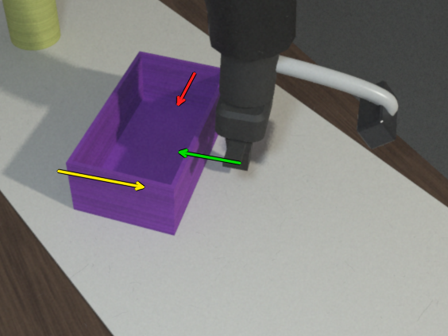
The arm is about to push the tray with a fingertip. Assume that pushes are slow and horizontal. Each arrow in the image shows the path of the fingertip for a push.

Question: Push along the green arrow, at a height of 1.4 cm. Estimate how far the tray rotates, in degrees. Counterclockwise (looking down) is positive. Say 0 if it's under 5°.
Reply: 0
